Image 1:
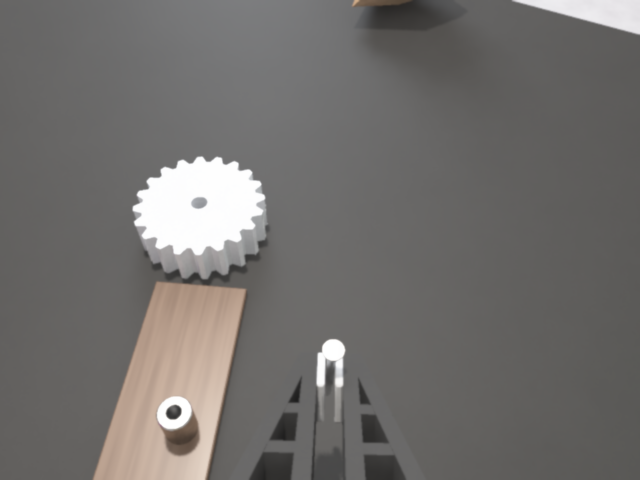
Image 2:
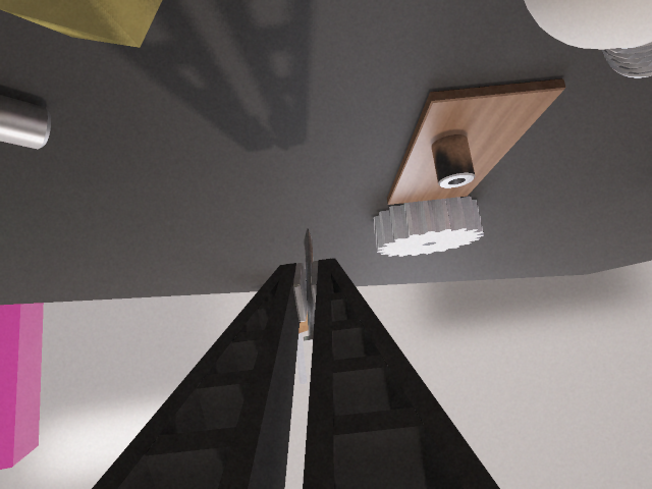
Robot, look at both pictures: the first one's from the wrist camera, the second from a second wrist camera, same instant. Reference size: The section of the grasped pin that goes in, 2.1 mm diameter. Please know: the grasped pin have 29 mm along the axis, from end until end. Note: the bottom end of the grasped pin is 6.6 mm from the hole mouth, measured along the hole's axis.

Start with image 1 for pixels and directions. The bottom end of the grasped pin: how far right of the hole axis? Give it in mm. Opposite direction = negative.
+39.1

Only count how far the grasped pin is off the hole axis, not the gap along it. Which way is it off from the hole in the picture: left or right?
Right

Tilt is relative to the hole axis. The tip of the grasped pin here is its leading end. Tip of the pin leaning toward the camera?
No

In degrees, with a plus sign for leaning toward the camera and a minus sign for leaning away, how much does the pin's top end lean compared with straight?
+6°

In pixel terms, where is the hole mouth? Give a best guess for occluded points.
(173,412)

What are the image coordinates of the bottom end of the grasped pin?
(326,395)

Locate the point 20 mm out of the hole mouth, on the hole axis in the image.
(157,378)

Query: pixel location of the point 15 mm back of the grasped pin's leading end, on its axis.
(329,374)

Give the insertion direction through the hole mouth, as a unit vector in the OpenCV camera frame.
[0.01, 0.62, 0.78]

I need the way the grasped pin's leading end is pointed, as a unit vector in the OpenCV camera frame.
[-0.03, 0.55, 0.84]

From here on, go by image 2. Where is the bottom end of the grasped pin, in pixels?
(307,228)

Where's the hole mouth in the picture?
(456,181)

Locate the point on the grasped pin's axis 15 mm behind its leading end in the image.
(310,283)

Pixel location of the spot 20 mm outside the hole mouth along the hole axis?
(471,256)

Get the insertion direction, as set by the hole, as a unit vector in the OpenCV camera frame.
[-0.11, -0.97, 0.23]

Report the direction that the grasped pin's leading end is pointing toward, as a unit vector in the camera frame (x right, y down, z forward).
[-0.06, -0.95, 0.32]

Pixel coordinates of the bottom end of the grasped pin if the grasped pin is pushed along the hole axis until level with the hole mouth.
(305,205)

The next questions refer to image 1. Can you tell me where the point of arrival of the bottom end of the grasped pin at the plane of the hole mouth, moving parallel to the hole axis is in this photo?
(326,406)

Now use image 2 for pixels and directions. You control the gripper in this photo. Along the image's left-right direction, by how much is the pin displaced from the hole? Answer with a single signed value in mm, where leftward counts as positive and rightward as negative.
+40.3 mm

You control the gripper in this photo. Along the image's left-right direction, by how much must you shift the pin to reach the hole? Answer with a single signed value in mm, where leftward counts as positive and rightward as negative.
-40.3 mm
